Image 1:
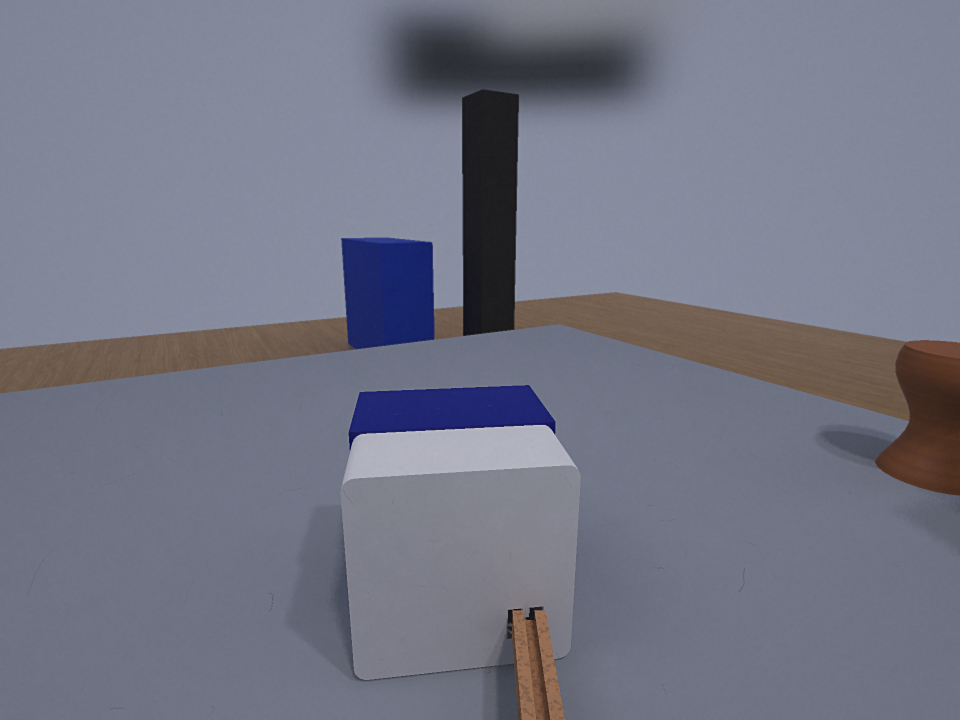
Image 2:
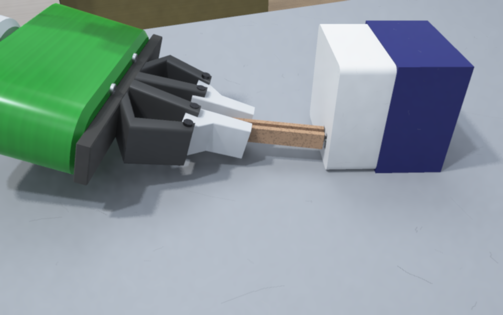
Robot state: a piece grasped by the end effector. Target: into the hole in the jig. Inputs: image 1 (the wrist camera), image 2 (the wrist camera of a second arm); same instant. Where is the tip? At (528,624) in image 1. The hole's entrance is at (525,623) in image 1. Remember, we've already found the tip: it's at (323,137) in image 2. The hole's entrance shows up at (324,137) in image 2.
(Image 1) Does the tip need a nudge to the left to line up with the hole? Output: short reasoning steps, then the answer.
Tip at (528,624), hole at (525,623)
Gap along the axis ≈ 0.9 mm
Pushed straight in, it lands at (527,621)
Its miss has a component of 3.3 px to the right
Scale that way ≈ 3.89 px/mm
Offset = 3.3 / 3.89 = 0.8 mm
So: Yes
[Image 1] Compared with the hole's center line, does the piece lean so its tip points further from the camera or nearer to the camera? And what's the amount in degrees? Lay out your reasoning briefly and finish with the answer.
If it were straight, the piece would be seen about 44° from end-on
It's seen about 40° from end-on
Its tail end leans 44 - 40 = 4° nearer to the camera, so its tip points further from the camera
So: Further, 4 degrees
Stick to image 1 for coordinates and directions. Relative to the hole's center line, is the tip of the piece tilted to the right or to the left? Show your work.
Tip at (528,624)
20 mm back along its center line: (536,690)
If it were straight, that would be at (549,692)
The difference has a component of 10.9 px to the left
At about 4.58 px/mm, that's 10.9 / 4.58 = 2.4 mm
Its tail end leans asin(2.4 / 20) = 7° that way, so its tip points to the right
So: Right
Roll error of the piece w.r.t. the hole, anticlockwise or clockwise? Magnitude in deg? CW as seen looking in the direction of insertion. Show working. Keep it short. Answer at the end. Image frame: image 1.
Across its tip, its midline runs from (512,624) to (545,624)
Matched to the hole, that would run from (512,624) to (545,624)
So it's rolled about 0°
So: 0 degrees
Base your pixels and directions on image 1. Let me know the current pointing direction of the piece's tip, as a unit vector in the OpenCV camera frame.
[0.00, -0.22, 0.98]
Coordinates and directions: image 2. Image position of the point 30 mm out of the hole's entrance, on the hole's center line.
(265,138)
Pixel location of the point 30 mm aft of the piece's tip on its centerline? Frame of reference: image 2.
(264,131)
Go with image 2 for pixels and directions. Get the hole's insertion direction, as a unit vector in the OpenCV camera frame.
[1.00, -0.01, 0.05]
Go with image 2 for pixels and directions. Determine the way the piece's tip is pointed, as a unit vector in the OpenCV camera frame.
[0.99, 0.10, -0.03]
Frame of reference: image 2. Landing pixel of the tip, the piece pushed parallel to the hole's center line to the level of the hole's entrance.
(324,137)
